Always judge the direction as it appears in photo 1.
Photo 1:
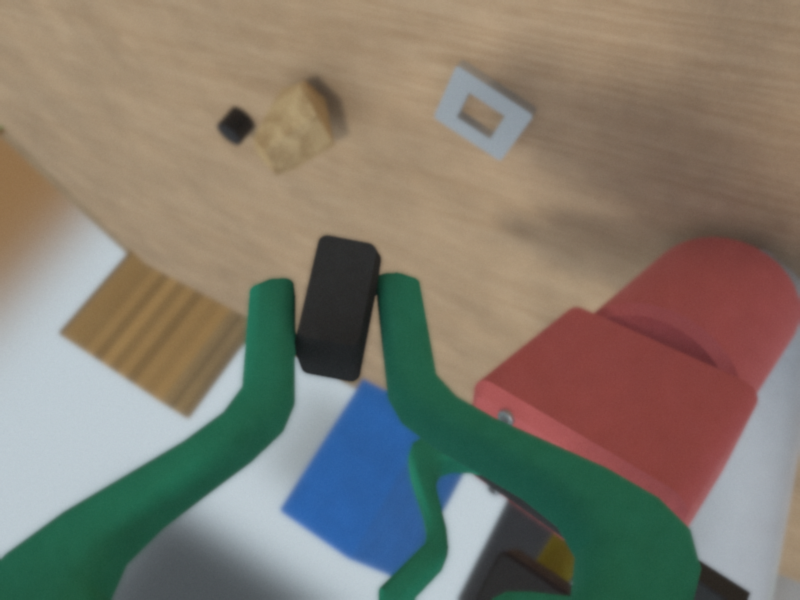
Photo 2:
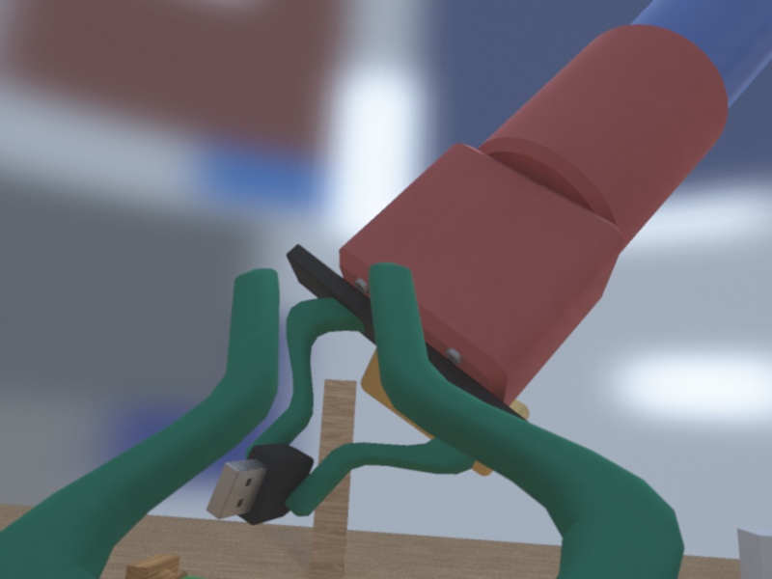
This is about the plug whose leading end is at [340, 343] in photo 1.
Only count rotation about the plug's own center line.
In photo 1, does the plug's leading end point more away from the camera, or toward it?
away
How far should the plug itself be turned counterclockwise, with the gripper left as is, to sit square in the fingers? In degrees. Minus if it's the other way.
14
